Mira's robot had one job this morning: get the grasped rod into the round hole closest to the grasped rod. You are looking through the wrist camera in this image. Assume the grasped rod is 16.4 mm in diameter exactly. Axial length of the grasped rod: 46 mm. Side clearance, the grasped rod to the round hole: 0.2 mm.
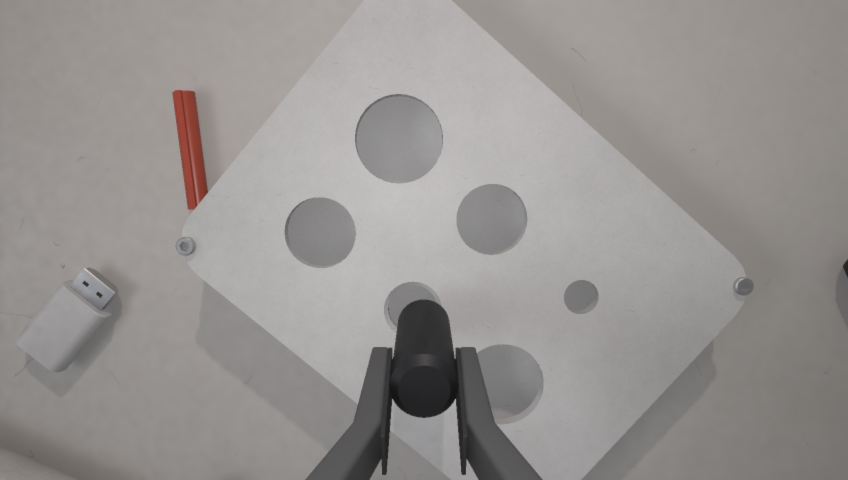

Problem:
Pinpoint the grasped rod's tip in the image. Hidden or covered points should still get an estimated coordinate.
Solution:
[423, 322]
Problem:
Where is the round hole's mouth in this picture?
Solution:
[412, 310]
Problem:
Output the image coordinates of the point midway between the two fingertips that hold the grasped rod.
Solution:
[424, 364]
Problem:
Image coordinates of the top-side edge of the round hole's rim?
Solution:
[412, 285]
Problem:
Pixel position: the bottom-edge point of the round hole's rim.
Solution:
[412, 334]
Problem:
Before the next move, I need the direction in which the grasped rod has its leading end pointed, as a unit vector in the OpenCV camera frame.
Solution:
[0.00, -0.19, 0.98]
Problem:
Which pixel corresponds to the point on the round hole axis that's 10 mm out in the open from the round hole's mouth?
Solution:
[412, 318]
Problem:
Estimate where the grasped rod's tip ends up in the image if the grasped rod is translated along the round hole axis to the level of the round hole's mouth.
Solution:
[423, 315]
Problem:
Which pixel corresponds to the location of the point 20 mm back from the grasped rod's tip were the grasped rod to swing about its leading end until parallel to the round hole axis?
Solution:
[424, 341]
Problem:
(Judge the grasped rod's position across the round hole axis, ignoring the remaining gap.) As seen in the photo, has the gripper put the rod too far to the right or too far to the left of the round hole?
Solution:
It has put it too far to the right.
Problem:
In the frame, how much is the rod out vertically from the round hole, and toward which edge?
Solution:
1.8 mm, toward the bottom edge
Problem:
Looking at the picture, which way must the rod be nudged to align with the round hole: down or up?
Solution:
Up
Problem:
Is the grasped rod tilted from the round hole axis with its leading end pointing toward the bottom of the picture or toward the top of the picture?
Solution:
up
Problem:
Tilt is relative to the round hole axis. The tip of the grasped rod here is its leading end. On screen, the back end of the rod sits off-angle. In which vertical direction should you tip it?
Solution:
Up
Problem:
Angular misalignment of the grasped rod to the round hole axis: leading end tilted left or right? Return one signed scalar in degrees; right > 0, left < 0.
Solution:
0.4
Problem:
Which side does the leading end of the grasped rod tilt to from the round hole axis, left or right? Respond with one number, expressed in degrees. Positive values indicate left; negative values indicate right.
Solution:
-0.4
